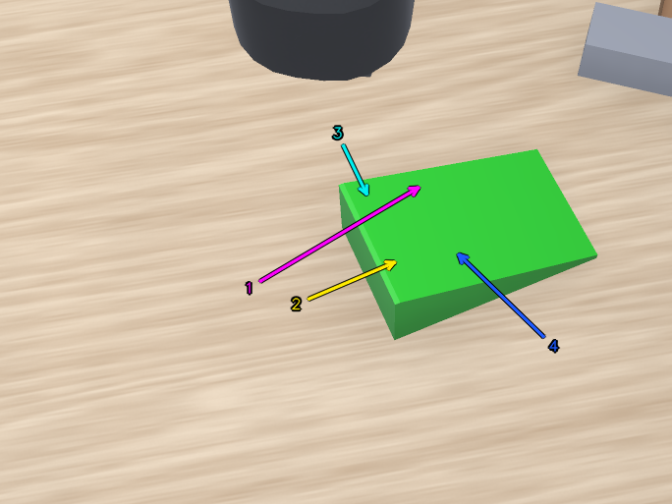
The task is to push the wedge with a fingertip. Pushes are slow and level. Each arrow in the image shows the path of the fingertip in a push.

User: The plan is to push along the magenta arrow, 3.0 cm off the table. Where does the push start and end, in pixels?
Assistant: From (260, 281) to (418, 187)

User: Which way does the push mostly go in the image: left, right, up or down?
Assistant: right

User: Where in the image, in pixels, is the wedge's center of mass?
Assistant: (441, 240)

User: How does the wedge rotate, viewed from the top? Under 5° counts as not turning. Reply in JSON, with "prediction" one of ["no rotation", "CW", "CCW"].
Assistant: {"prediction": "CW"}
